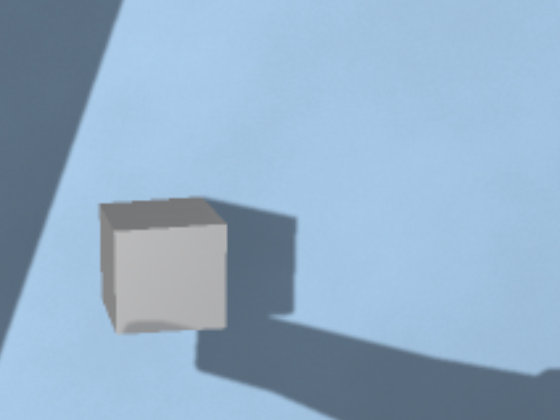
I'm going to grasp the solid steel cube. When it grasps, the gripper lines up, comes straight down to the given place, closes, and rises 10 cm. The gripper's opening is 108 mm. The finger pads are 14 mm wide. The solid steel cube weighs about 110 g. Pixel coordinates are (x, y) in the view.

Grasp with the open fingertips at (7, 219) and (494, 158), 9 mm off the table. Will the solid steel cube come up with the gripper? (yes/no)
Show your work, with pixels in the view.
Way in: clear.
The fingers overlap it by 15 mm from their tips.
They only catch its edge, so the first finger pushes it aside.
Answer: no
